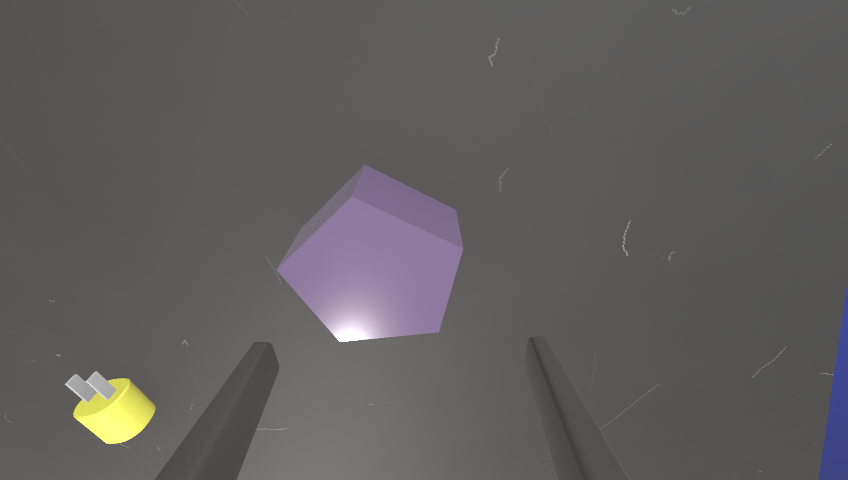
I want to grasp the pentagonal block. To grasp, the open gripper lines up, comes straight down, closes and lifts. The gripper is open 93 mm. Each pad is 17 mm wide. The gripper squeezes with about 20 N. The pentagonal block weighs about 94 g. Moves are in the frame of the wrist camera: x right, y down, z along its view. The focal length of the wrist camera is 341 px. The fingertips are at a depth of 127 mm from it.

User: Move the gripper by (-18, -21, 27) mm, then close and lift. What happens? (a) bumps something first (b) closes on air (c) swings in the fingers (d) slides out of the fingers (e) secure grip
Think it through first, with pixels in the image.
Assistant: Open fingertips: (261, 287) and (468, 282)
Their height above the table: 16 mm
Way in: clear.
The fingers overlap it by 16 mm from their tips.
Width at the pads: 59 mm
Once gripped, the pads press on it about 20° from head-on.
Weight: about 94 g
Center of mass: (378, 260), 14 mm horizontally from the middle of where it's gripped
The pads can hold that.
Answer: e

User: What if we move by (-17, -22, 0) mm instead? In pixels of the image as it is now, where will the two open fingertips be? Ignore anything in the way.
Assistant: (228, 295) and (478, 290)

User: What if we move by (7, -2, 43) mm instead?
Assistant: (327, 321) and (514, 318)

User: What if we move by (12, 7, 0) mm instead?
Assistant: (306, 374) and (557, 369)

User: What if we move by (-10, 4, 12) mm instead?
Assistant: (263, 354) and (492, 350)

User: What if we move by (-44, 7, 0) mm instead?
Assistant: (158, 373) and (408, 368)

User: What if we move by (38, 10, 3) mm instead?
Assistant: (379, 377) and (623, 372)

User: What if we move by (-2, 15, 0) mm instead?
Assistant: (271, 394) and (521, 389)
